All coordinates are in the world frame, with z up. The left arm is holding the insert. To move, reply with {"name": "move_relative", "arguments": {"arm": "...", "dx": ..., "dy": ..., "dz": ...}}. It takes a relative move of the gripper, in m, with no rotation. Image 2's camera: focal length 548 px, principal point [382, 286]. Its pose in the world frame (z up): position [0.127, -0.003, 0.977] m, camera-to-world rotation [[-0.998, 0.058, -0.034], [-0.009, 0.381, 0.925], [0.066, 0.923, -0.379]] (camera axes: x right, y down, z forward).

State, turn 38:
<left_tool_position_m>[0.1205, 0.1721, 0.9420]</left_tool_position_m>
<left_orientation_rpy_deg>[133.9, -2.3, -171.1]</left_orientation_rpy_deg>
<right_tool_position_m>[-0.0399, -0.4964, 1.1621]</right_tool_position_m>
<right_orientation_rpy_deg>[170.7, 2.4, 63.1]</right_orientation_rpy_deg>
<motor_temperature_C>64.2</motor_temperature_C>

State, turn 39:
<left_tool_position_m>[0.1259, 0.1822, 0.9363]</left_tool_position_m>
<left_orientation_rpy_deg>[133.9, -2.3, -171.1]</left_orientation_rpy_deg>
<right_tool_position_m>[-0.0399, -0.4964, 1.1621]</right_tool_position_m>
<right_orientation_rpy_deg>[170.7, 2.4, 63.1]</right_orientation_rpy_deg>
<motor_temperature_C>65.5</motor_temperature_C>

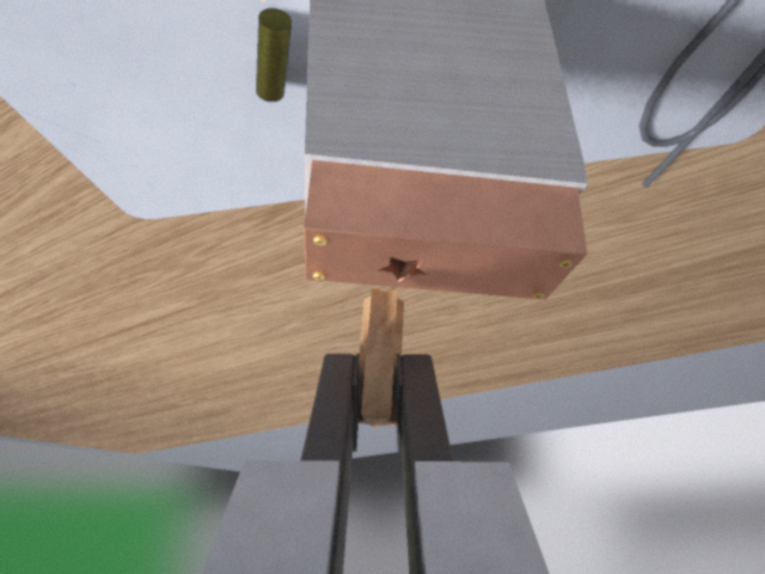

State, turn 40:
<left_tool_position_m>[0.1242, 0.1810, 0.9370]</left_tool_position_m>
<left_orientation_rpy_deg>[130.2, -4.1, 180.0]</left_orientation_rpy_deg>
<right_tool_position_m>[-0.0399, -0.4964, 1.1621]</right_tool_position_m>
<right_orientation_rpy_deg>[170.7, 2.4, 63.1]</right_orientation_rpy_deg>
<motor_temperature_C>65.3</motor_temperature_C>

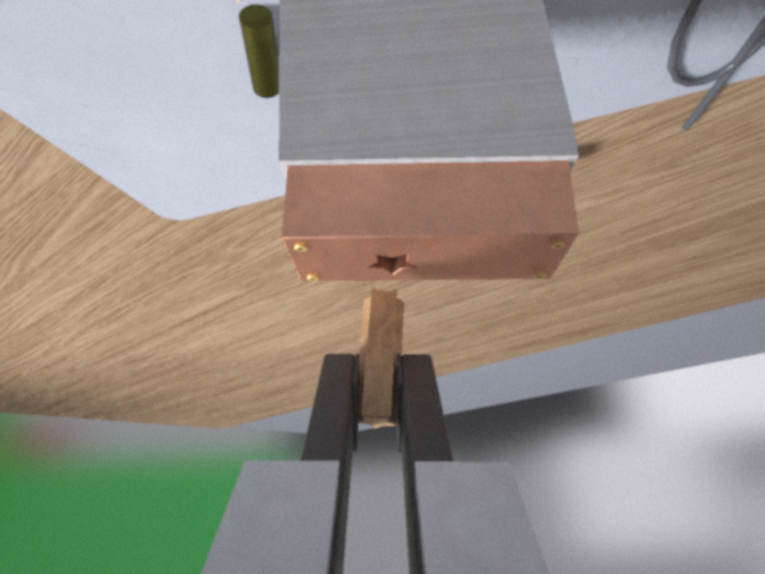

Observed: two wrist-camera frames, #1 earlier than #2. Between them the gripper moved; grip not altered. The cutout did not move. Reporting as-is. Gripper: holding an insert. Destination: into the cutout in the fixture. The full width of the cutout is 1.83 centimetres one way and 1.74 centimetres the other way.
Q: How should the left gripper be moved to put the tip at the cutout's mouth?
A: {"name": "move_relative", "arguments": {"arm": "left", "dx": -0.0034, "dy": -0.0049, "dz": -0.0102}}
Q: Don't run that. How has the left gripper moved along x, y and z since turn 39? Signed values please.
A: [-0.0017, -0.0012, 0.0007]
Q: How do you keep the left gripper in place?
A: {"name": "move_relative", "arguments": {"arm": "left", "dx": 0.0000, "dy": 0.0000, "dz": 0.0000}}
